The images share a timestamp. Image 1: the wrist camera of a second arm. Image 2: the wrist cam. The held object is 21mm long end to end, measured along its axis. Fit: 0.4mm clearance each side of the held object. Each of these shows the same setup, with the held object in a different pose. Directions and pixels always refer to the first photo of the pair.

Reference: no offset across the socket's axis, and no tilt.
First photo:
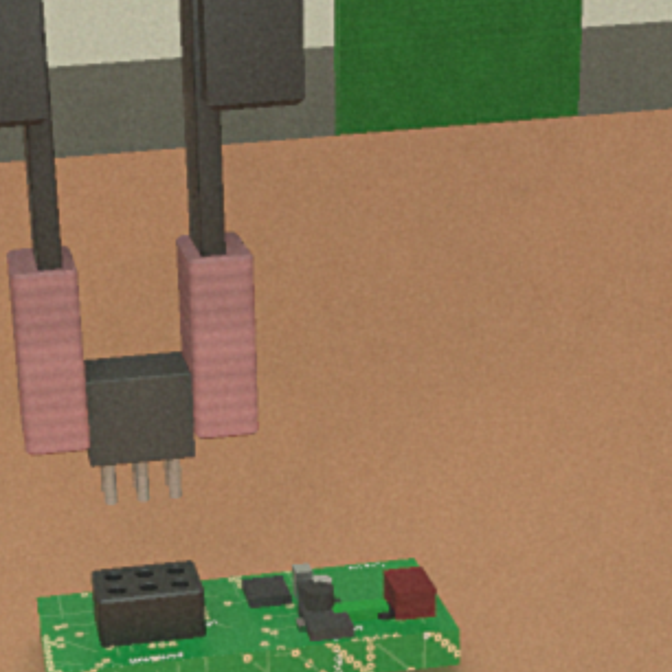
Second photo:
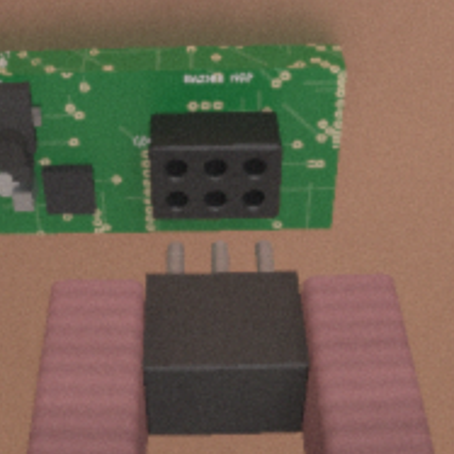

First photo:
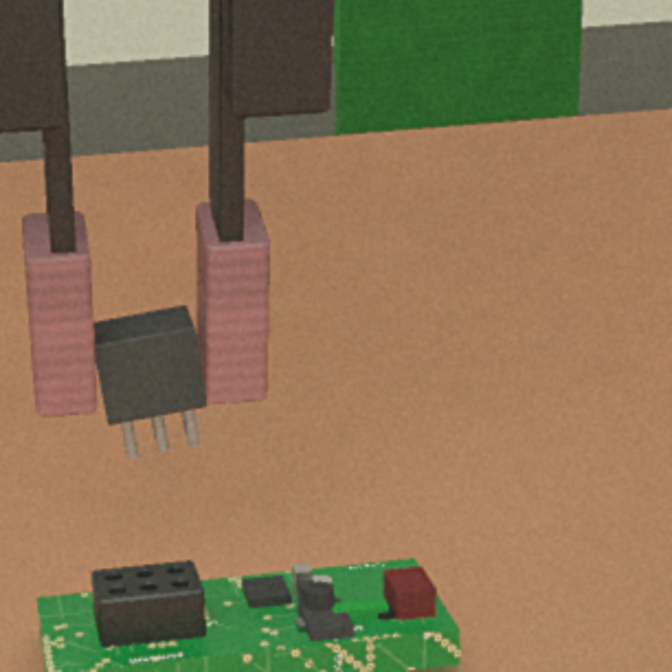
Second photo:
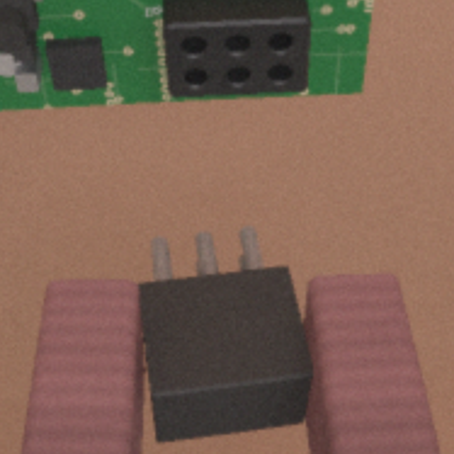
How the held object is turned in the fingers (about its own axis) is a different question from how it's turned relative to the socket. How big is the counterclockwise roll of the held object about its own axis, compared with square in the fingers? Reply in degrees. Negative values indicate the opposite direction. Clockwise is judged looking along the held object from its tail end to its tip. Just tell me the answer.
0
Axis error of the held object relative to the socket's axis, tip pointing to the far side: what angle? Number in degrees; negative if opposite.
+3
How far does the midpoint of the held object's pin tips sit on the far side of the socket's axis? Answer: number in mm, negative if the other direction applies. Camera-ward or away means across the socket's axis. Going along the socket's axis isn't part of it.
+13
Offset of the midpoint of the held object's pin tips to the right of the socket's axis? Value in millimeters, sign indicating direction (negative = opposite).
+4
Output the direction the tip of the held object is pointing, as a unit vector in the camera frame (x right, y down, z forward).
[0.16, 0.89, 0.42]
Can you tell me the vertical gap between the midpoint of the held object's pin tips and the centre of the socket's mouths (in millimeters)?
18

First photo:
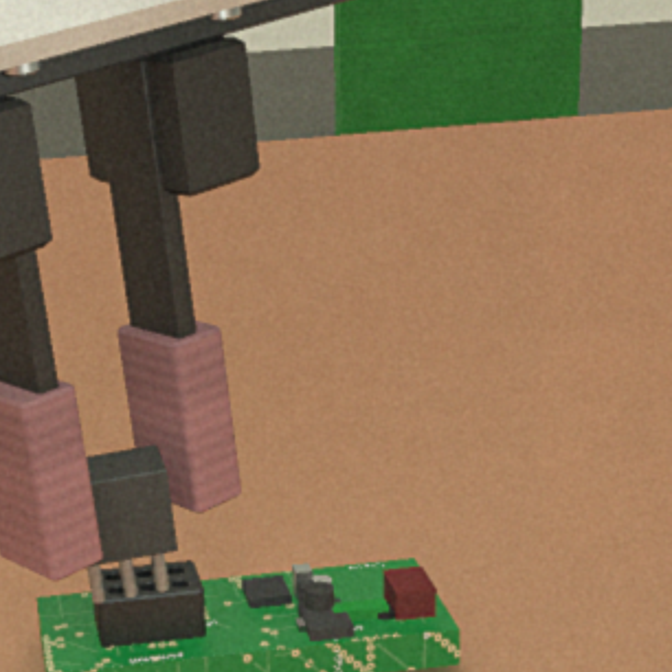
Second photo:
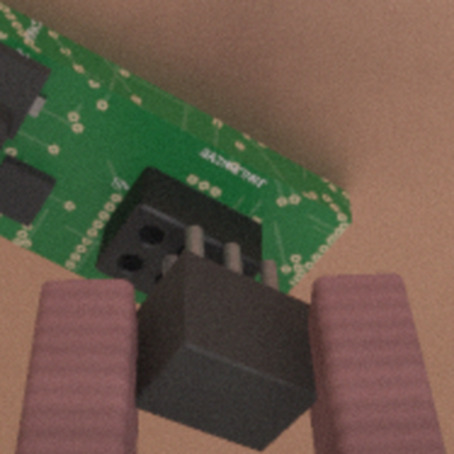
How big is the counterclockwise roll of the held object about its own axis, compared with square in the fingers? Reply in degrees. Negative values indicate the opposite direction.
-32
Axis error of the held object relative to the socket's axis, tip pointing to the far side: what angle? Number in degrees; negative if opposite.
+1
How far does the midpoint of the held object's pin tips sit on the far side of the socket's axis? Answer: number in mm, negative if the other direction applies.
-5
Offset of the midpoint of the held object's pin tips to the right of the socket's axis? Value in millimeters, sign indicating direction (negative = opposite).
-3
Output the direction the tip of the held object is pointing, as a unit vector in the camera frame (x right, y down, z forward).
[0.14, 0.91, 0.39]
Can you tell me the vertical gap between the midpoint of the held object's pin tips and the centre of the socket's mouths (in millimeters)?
1

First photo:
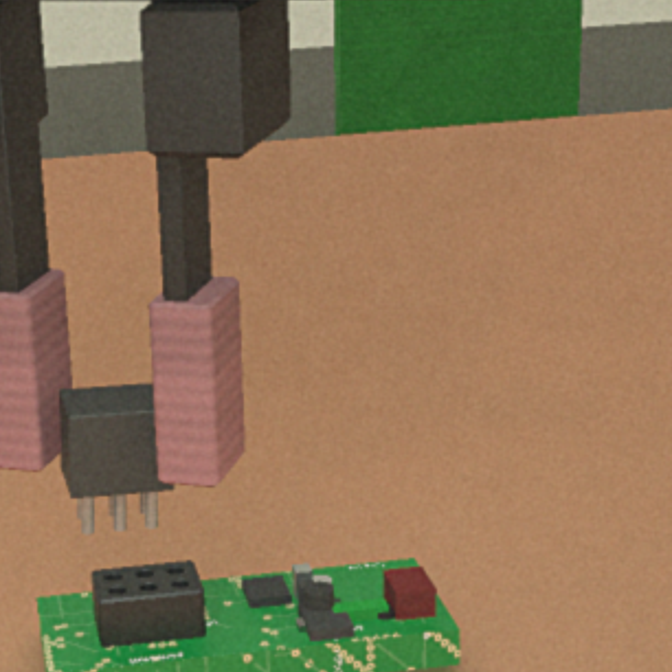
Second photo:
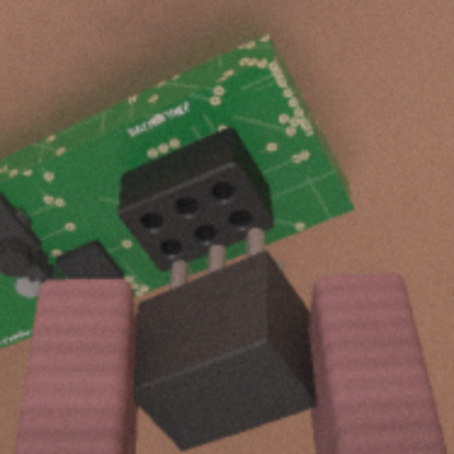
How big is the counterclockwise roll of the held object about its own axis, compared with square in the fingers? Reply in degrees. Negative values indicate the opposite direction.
+30
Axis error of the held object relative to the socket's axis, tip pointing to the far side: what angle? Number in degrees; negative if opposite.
+3
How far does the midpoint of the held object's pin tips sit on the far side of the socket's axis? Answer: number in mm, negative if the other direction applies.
0
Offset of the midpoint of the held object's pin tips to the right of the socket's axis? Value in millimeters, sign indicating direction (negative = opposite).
-4
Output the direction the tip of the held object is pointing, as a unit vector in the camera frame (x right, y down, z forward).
[0.00, 0.90, 0.43]
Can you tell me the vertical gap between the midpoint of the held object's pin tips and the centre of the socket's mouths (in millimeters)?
11
